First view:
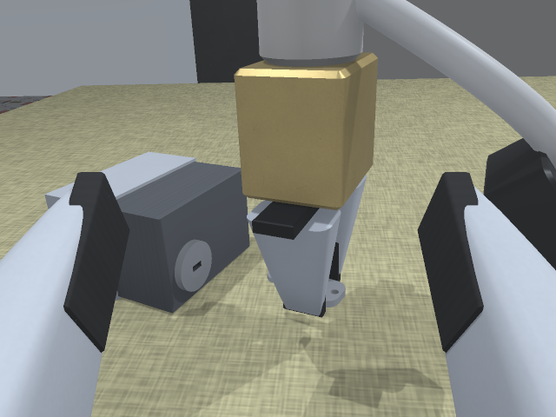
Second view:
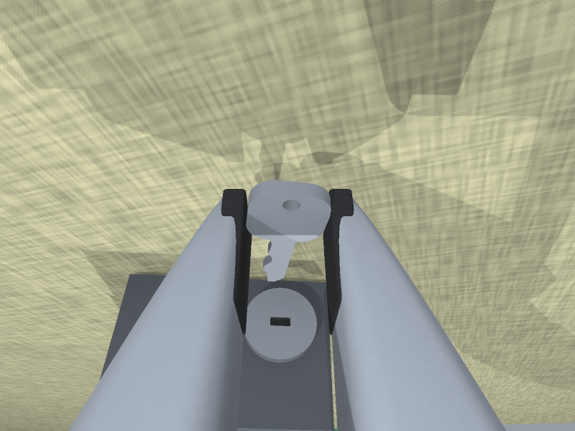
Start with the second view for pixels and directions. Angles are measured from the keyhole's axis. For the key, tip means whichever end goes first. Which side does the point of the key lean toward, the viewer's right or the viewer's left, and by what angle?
The viewer's left, 5°
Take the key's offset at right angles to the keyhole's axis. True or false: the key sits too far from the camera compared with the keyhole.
False
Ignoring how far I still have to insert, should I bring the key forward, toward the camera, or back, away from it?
I should bring it back.
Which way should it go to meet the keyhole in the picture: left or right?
Right
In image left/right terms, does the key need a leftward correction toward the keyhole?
No
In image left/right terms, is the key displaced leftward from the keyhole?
Yes
